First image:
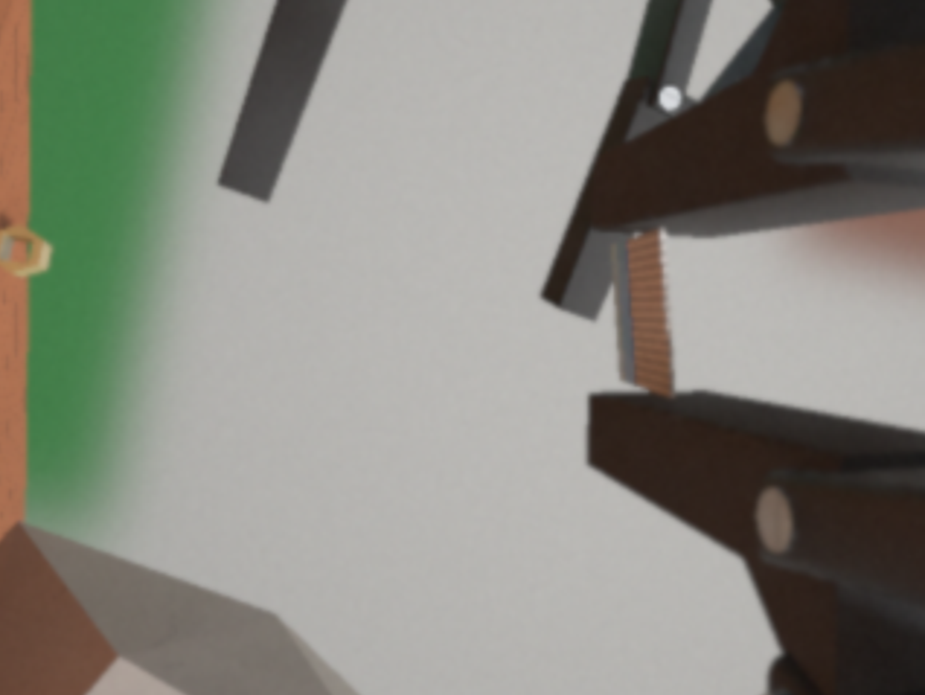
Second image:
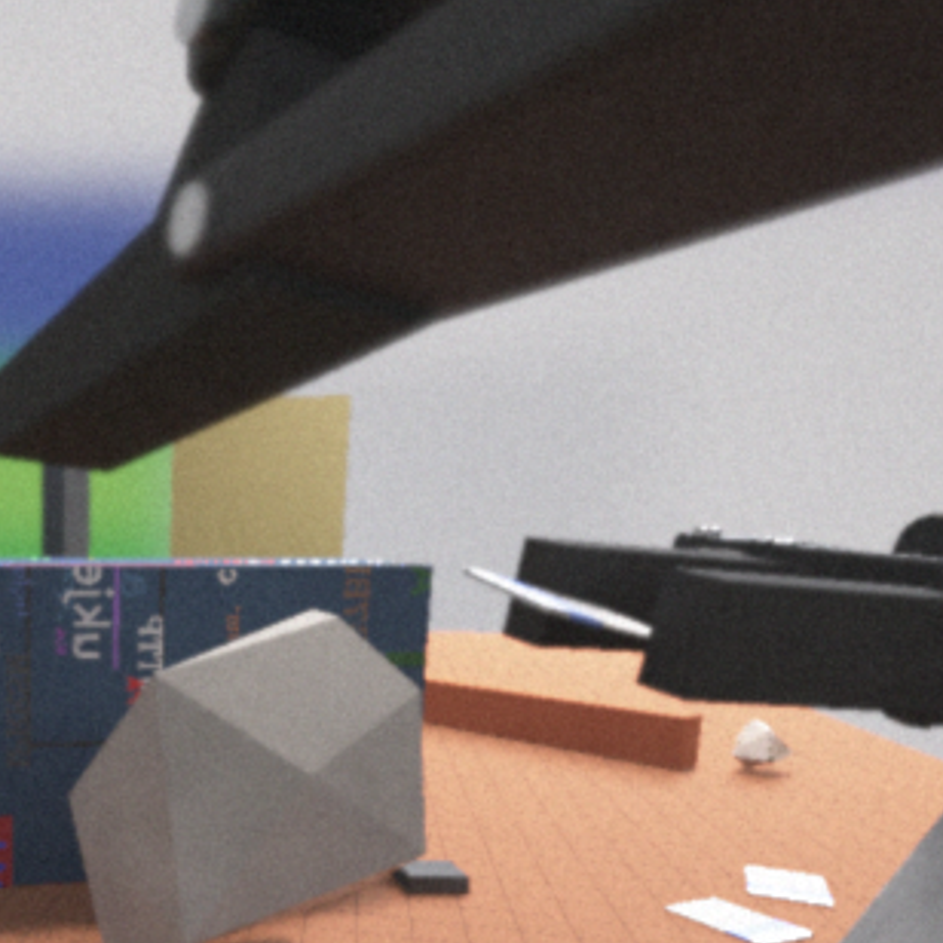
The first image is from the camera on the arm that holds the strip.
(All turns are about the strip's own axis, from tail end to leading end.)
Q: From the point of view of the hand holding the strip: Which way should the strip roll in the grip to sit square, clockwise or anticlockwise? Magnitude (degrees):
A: clockwise, 5°
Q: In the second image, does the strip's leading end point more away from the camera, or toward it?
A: toward
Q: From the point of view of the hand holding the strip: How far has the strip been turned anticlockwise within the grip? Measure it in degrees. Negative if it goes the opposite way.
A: 5
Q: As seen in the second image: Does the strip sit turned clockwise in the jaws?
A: yes
